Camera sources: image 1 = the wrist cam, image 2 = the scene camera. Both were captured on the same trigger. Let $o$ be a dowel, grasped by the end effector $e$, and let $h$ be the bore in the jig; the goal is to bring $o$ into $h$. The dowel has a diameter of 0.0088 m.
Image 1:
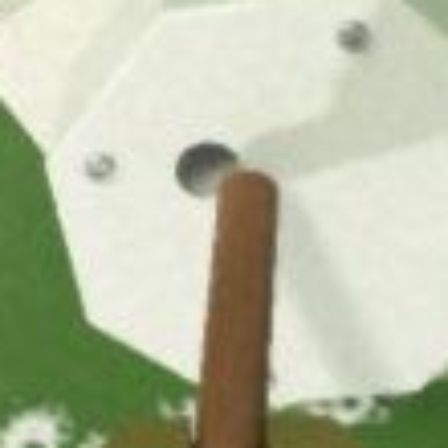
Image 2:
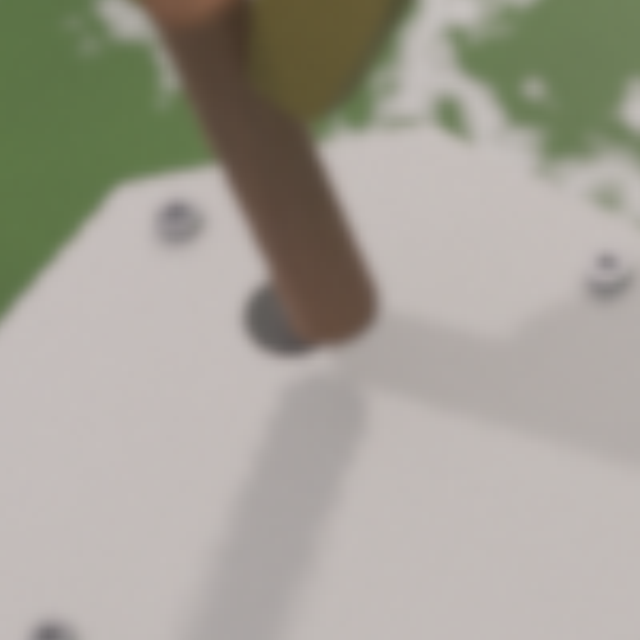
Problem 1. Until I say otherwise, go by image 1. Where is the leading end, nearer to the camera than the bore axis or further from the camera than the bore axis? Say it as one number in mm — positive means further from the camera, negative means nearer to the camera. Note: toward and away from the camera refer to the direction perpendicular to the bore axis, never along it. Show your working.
Image 1: leading end at [249, 190], bore at [208, 171]
Image 2: leading end at [337, 310], bore at [294, 314]
Let g be the gap along the axis, d the offset away from image 1's camera, and s the offset to the right in image 1
s ≈ 5.9 mm
In image 1 it looks 2.2 mm out along the axis: 0.53 g + 0.85 d - 0.02 s = 2.2
In image 2 it looks -0.3 mm out along the axis: 0.59 g - 0.48 d - 0.66 s = -0.3
Solving: g = 5.5 mm, d = -0.7 mm
Answer: -0.7

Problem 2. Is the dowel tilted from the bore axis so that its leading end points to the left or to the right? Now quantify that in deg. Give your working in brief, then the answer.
Leading end at [249, 190]
30 mm back along its center line: [236, 347]
If it were straight, that would be at [246, 322]
The difference has a component of 8.6 px to the left
At about 8.0 px/mm, that's 8.6 / 8.0 = 1.1 mm
Its rear end leans asin(1.1 / 30) = 2° that way, so its leading end points to the right
Answer: right, 2°

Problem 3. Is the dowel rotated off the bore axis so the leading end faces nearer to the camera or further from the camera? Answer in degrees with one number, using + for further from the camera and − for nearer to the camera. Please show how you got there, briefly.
Leading end at [249, 190]
30 mm back along its center line: [236, 347]
If it were straight, that would be at [246, 322]
The difference has a component of 27.5 px further from the camera
At about 6.27 px/mm, that's 27.5 / 6.27 = 4.4 mm
Its rear end leans asin(4.4 / 30) = 8° that way, so its leading end points nearer to the camera
Answer: -8

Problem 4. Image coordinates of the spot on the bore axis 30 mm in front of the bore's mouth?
[201, 297]

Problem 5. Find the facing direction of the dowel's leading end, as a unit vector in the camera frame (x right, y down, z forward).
[0.06, -0.79, 0.62]

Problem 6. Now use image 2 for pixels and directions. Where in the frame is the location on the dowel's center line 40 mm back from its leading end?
[231, 74]

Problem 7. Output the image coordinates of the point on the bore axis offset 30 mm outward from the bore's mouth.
[259, 118]

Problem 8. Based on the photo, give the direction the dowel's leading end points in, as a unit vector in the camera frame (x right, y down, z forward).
[0.13, 0.57, 0.81]

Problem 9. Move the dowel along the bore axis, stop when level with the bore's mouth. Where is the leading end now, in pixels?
[342, 344]

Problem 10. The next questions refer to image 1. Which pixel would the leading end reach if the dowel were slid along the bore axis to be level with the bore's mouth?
[249, 169]

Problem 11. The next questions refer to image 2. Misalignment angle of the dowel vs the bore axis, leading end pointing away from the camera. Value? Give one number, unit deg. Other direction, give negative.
3
